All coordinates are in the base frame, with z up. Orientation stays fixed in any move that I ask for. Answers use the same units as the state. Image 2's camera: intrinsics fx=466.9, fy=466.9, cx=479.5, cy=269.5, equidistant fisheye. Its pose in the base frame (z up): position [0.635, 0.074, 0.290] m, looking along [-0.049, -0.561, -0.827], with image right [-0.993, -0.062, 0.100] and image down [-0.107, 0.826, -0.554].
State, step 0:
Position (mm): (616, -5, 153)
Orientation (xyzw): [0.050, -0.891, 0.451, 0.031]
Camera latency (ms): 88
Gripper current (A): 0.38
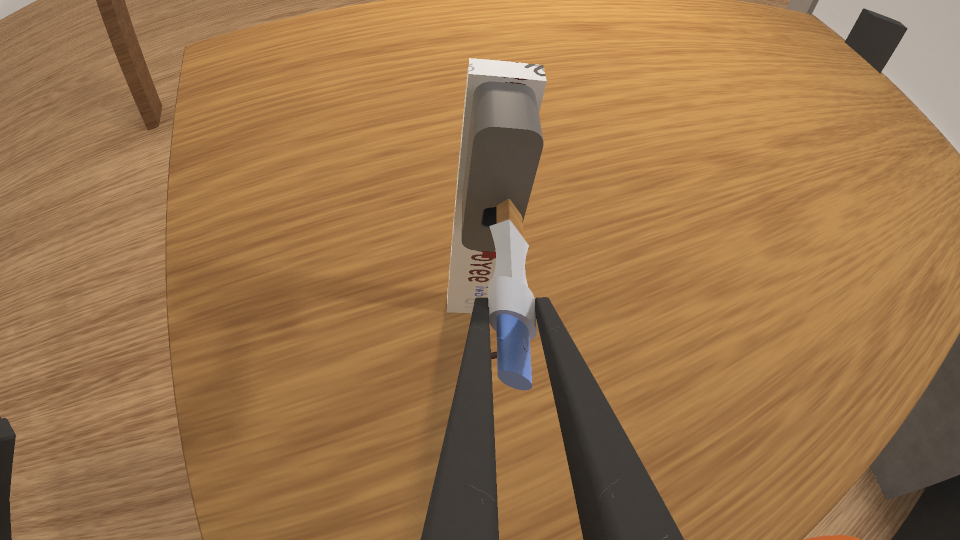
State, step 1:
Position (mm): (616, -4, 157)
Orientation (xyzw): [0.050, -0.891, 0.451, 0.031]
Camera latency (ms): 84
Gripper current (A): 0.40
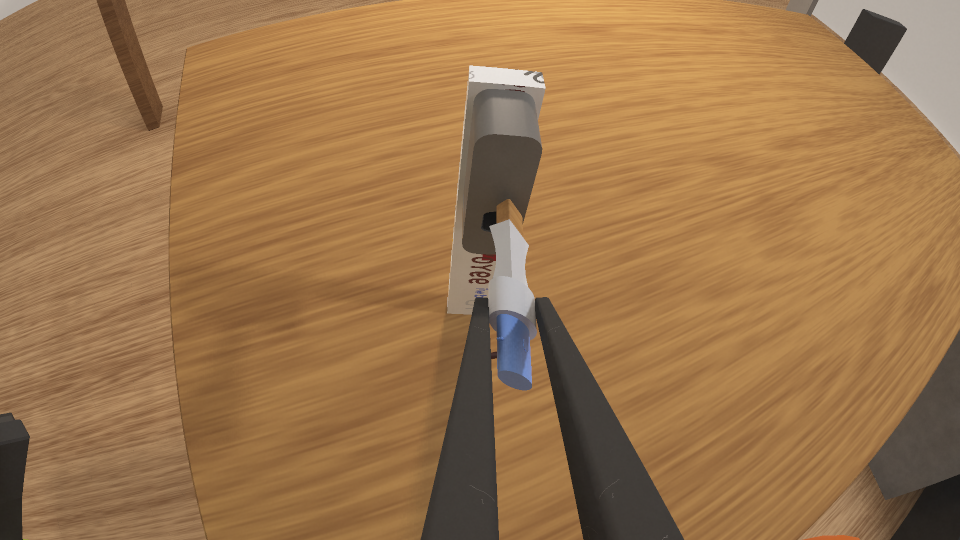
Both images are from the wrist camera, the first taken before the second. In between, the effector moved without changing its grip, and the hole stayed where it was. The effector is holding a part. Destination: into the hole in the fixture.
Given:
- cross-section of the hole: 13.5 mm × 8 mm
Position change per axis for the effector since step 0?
(0, 1, 4)
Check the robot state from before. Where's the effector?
(616, -4, 157)
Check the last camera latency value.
84 ms
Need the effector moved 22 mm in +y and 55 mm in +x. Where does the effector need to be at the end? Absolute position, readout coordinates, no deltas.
(671, 18, 157)
